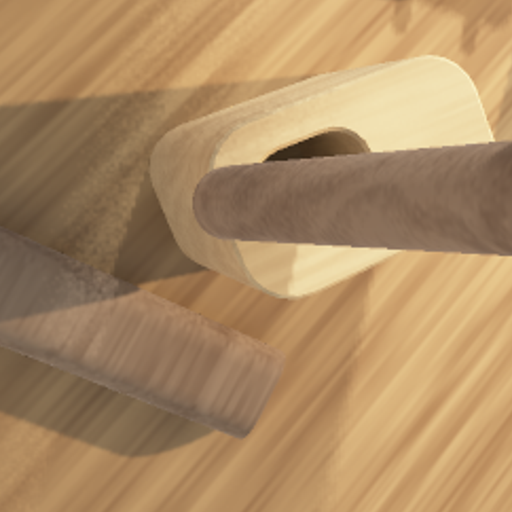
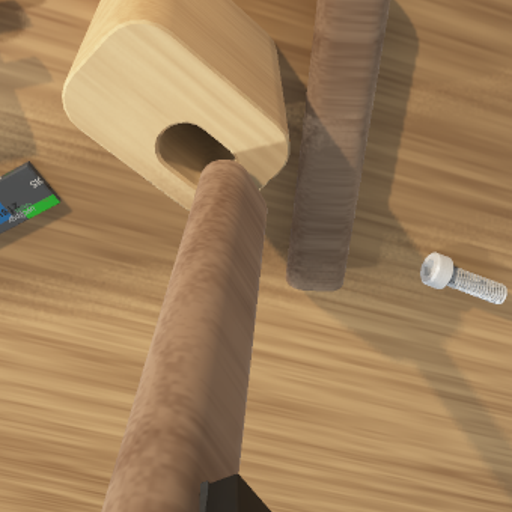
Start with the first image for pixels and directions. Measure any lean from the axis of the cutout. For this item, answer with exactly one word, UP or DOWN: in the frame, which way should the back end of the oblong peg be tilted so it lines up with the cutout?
DOWN
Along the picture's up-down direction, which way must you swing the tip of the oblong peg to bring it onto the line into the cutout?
Upward
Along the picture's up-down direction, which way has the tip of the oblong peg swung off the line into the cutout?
Downward
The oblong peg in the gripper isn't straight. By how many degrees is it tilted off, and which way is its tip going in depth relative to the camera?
7°, tip toward the camera
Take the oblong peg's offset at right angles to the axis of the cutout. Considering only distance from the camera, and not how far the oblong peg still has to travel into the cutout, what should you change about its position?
Move it farther from the camera
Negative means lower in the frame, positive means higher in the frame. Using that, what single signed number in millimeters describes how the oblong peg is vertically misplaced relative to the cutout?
-6 mm
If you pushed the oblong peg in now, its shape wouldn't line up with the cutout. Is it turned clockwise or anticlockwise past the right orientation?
It's turned clockwise past it.
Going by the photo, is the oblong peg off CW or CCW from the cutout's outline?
It's off 17° CW.
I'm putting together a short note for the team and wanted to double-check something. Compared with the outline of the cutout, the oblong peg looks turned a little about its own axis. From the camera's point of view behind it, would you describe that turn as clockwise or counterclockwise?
Clockwise
